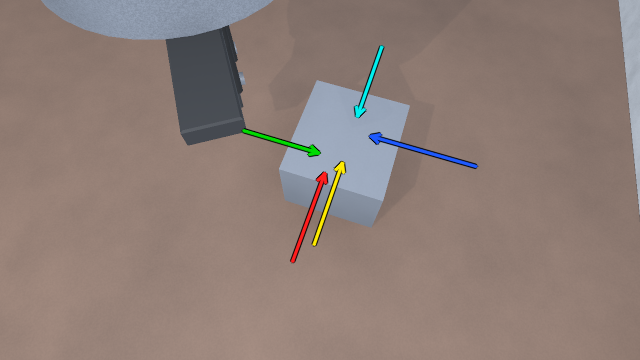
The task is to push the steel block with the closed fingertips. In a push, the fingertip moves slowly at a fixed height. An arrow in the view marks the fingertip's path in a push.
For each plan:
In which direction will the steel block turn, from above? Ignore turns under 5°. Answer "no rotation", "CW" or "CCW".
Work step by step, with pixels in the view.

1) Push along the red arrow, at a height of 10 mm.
Center of mass: (344, 155)
Path: (292, 261) to (324, 173)
Looking along the push, its line passes 7 mm left of the center of mass.
Pushing on the left turns it clockwise.
Answer: CW
